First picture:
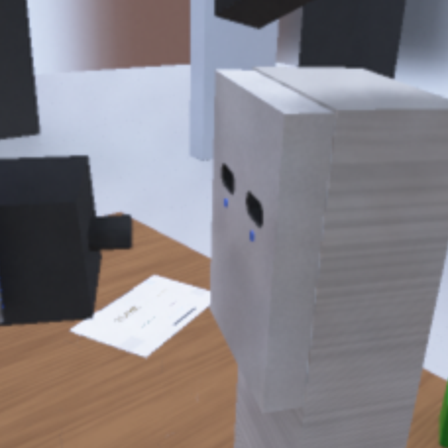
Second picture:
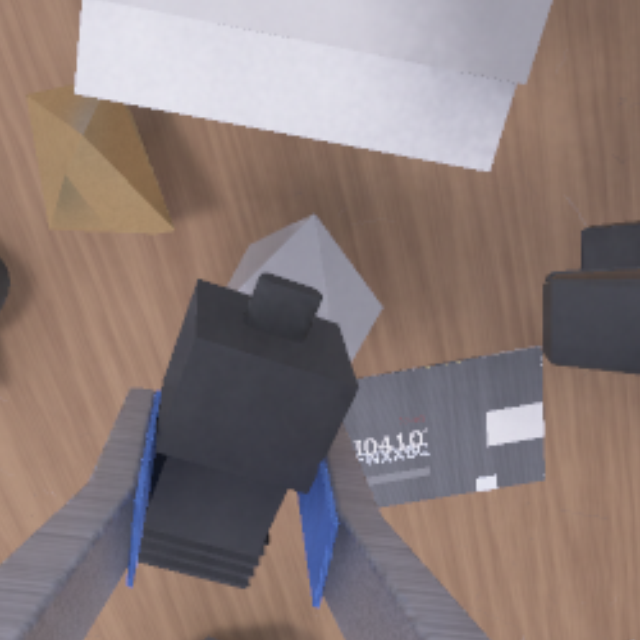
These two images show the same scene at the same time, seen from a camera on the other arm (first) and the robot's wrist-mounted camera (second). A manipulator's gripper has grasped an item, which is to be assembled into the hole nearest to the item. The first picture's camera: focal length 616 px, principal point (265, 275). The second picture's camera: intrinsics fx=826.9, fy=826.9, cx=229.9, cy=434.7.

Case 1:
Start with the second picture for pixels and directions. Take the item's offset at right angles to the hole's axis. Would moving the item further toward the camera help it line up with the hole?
Yes
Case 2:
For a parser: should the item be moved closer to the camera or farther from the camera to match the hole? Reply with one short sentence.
It should be moved closer to the camera.
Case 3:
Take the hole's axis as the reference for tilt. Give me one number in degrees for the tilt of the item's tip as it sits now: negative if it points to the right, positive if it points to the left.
-9°
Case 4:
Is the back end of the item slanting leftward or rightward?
It slants leftward.
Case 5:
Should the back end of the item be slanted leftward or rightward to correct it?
It should be slanted rightward.
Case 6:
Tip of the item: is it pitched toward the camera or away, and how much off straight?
Toward, 2°
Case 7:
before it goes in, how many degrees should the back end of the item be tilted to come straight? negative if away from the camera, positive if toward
+2°
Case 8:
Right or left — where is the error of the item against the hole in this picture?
Left
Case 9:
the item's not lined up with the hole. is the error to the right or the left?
to the left
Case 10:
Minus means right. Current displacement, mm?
3 mm
